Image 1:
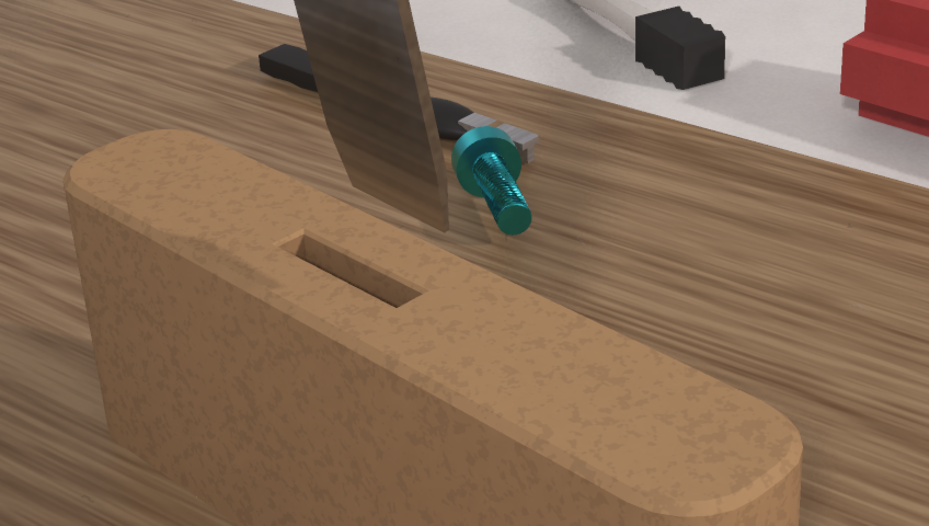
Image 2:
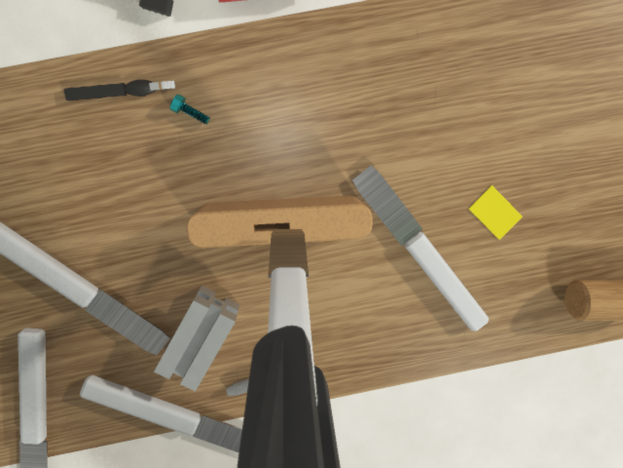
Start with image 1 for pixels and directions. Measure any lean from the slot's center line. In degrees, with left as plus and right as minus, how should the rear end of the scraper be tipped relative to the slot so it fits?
-7.9°
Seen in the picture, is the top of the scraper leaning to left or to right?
left
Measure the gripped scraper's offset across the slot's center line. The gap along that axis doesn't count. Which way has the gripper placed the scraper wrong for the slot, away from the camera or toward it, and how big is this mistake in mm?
Toward the camera, 7 mm.
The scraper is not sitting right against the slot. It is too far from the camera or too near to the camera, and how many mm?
Too near to the camera, by 7 mm.
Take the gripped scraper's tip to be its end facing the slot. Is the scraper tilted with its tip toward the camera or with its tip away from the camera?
It's tilted 6.0° with its tip away from the camera.
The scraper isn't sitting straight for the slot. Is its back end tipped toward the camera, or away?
Toward
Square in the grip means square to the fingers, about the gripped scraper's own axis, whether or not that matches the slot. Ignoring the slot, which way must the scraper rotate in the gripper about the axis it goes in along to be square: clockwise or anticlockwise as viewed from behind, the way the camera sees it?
anticlockwise
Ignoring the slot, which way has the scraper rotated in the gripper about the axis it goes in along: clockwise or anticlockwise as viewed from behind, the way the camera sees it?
clockwise
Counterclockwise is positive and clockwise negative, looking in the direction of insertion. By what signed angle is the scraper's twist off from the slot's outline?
-2.3°
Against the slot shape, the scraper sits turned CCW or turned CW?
CW
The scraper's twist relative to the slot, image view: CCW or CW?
CW
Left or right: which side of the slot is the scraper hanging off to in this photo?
right
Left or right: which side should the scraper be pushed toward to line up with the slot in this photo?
left
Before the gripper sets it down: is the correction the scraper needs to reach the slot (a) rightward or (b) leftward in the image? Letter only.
b
